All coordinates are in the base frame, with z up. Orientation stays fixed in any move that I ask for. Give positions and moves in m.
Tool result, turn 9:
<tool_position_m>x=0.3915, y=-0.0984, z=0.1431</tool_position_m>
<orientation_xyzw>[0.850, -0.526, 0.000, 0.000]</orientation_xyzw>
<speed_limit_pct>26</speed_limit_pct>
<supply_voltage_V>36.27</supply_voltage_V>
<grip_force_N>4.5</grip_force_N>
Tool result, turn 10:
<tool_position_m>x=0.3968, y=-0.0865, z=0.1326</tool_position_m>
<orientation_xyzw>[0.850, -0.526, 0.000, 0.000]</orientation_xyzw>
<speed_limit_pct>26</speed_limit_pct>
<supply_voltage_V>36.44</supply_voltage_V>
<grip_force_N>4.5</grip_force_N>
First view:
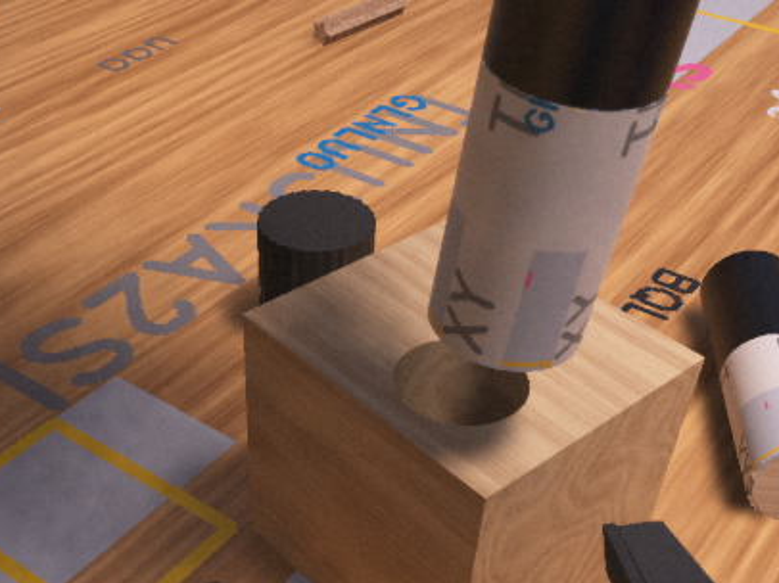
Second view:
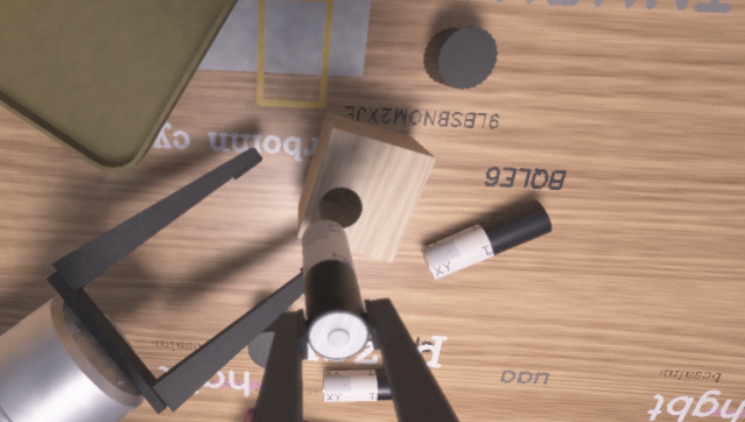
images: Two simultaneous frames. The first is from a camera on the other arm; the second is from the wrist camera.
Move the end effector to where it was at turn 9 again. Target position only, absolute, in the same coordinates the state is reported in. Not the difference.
x=0.3915, y=-0.0984, z=0.1431
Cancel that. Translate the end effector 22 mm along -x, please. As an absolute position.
x=0.3748, y=-0.0865, z=0.1326
